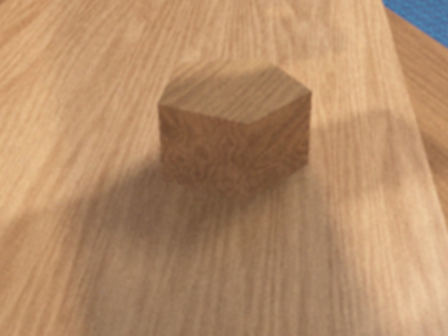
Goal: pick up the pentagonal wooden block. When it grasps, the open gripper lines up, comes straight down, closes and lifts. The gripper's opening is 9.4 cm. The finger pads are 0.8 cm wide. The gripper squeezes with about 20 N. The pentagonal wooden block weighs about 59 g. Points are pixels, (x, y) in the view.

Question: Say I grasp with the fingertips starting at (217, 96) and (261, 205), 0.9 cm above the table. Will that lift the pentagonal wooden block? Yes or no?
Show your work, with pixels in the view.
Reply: Way in: clear.
The fingers overlap it by 2.7 cm from their tips.
Width at the pads: 6.0 cm
Once gripped, the pads press on it head-on.
Weight: about 59 g
Center of mass: (232, 123), 0.5 cm horizontally from the middle of where it's gripped
The pads can hold that.
Answer: Yes
